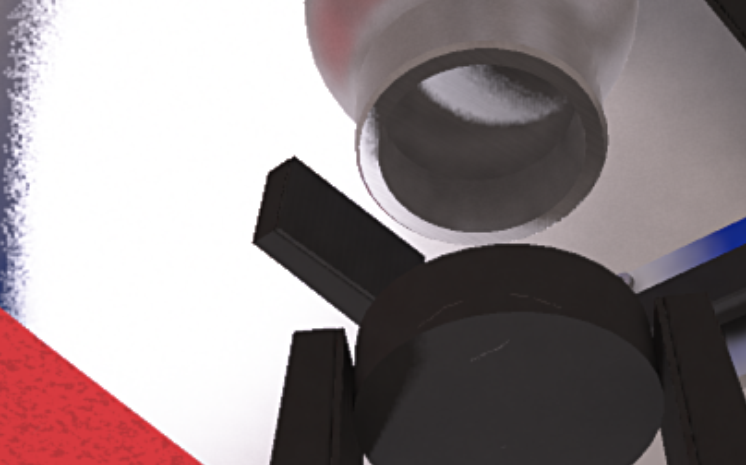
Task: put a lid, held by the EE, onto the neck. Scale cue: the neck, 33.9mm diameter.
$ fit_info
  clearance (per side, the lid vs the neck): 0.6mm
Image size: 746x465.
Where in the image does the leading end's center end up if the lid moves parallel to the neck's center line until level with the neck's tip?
[492, 233]

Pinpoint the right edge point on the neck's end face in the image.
[603, 143]

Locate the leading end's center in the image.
[502, 351]

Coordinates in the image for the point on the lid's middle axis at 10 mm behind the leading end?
[507, 411]

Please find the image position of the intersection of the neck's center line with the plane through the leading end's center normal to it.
[491, 273]

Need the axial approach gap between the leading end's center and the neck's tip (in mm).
22.9 mm

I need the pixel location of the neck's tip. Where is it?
[481, 154]

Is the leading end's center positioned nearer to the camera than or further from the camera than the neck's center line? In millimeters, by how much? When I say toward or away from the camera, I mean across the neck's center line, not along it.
further, 14.1 mm

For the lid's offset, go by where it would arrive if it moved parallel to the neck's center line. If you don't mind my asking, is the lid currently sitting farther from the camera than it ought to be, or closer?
farther

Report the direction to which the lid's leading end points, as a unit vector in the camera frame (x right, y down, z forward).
[-0.04, -0.75, 0.66]

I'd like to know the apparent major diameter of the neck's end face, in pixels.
244 px

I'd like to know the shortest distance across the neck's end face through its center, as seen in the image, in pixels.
196 px
